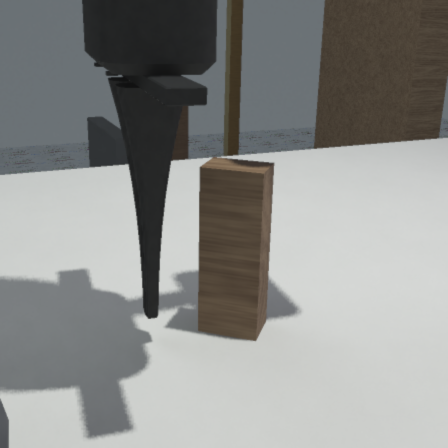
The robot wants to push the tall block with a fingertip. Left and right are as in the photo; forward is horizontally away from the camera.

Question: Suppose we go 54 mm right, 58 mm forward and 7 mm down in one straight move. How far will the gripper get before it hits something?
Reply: About 19 mm
